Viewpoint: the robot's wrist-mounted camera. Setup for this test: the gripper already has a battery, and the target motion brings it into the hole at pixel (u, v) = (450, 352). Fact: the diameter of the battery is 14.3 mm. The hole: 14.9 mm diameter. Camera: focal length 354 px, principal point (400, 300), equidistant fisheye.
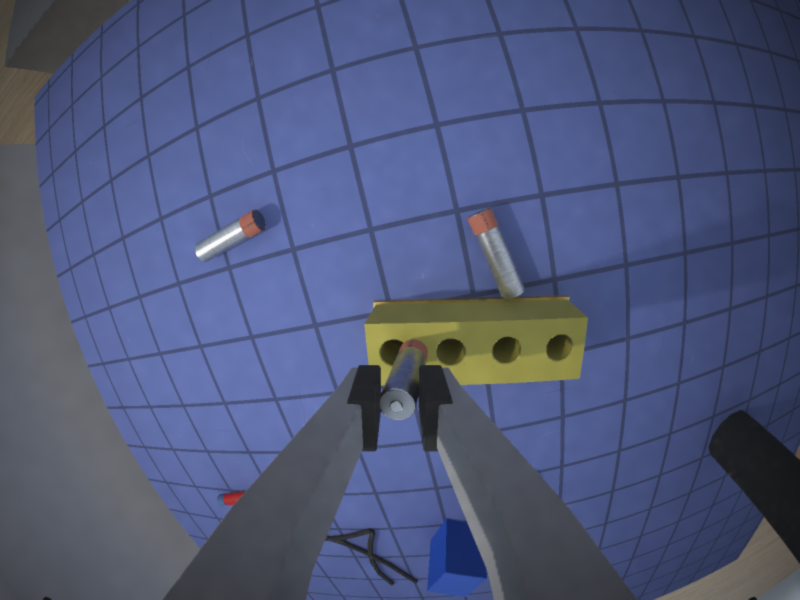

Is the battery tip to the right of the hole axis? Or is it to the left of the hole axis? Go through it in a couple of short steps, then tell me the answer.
Tip at (414, 352), hole at (450, 352)
Gap along the axis ≈ 1.5 mm
Pushed straight in, it lands at (414, 351)
Its miss has a component of 36.7 px left
Scale that way ≈ 1.98 px/mm
Offset = 36.7 / 1.98 = 18.5 mm
So: Left
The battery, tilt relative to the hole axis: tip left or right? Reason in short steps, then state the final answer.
Tip at (414, 352)
50 mm back along its center line: (396, 405)
If it were straight, that would be at (404, 407)
The difference has a component of 7.9 px left
At about 2.66 px/mm, that's 7.9 / 2.66 = 3.0 mm
Its rear end leans asin(3.0 / 50) = 3° that way, so its tip points right
So: Right
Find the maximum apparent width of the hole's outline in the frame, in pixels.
29
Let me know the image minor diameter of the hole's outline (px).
26
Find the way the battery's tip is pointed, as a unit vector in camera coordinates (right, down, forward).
[0.17, -0.27, 0.95]
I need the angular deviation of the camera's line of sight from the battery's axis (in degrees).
25
